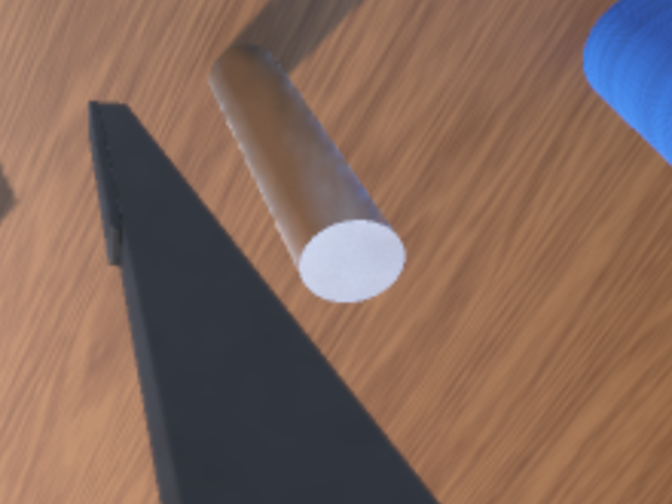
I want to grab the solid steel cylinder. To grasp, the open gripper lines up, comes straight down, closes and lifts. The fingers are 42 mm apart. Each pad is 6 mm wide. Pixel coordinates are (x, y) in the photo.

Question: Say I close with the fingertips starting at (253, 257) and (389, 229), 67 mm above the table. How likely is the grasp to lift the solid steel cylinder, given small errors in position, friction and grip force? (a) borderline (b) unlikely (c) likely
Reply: b
